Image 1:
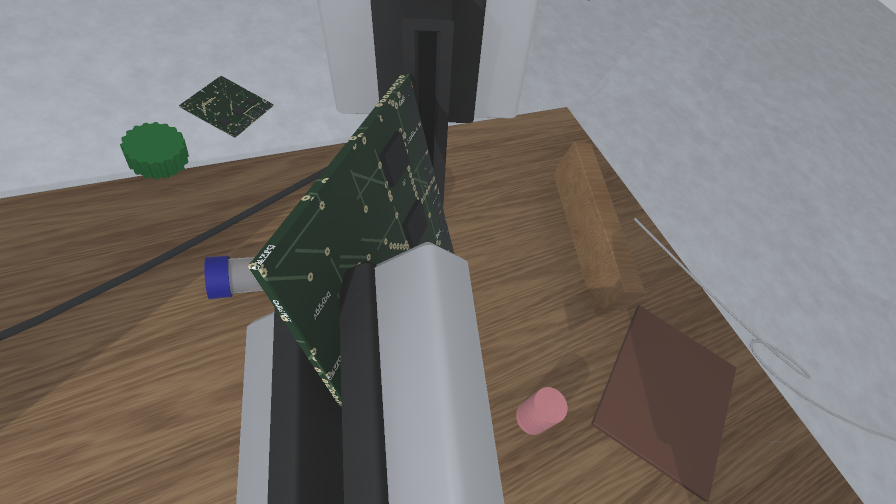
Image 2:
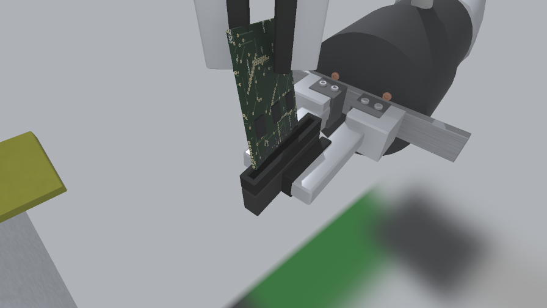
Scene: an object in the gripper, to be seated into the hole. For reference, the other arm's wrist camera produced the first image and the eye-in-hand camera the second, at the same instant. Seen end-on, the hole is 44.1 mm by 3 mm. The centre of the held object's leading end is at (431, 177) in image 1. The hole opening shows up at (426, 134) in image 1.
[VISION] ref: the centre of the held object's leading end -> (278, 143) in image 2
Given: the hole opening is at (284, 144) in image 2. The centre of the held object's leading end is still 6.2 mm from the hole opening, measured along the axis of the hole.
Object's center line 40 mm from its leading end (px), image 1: (343, 340)
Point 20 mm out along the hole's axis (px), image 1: (425, 218)
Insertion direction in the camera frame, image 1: [-0.02, -0.86, 0.51]
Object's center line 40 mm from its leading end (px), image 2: (263, 40)
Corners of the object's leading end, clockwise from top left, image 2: (294, 123), (297, 123), (257, 169), (253, 169)
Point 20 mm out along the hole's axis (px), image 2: (284, 108)
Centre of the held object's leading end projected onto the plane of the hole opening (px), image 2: (278, 153)
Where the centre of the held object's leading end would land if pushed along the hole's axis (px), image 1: (432, 153)
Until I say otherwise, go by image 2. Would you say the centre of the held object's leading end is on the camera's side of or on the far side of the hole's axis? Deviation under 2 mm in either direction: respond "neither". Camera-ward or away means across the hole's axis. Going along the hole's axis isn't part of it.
Camera's side
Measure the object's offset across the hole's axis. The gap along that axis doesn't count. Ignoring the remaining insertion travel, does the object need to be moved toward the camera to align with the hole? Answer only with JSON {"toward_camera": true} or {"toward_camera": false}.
{"toward_camera": false}
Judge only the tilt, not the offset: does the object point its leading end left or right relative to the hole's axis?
Right
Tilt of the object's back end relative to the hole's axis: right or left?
Left
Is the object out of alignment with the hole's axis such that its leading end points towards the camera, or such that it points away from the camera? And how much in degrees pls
Towards, 21 degrees
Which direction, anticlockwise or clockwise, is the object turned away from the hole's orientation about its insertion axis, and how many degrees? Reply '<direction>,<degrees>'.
anticlockwise,16
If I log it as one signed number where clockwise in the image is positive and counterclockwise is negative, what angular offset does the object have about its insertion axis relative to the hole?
-16°
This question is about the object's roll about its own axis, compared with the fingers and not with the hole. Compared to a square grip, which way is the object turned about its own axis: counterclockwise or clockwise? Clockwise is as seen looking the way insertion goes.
Clockwise
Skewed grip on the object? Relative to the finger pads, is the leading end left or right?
Right
